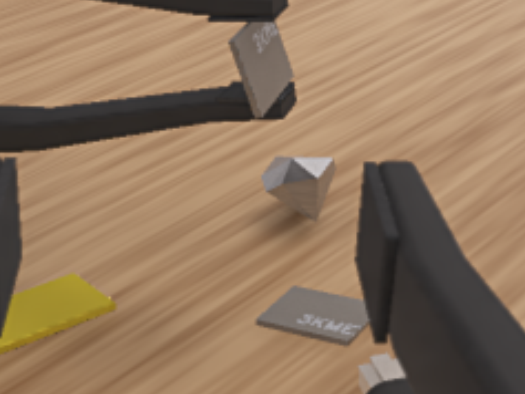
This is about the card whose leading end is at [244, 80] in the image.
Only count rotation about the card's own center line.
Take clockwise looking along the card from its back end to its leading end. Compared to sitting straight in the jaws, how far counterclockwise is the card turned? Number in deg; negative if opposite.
-14

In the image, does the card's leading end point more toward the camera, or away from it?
Toward

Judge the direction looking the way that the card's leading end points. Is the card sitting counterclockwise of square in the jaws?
No
